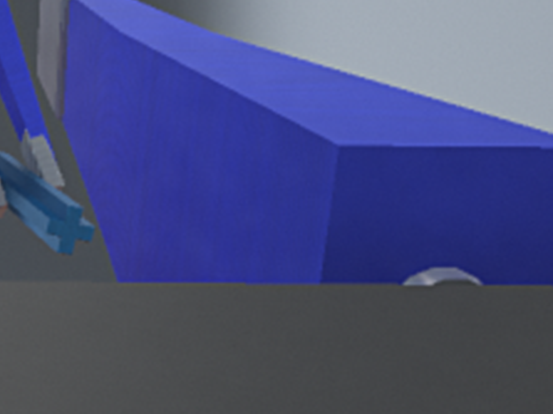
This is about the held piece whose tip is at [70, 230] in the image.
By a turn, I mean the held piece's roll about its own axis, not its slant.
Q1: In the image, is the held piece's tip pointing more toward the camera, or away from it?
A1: toward

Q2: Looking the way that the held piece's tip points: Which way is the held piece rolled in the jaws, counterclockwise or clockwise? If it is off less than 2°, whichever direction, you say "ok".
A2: counterclockwise
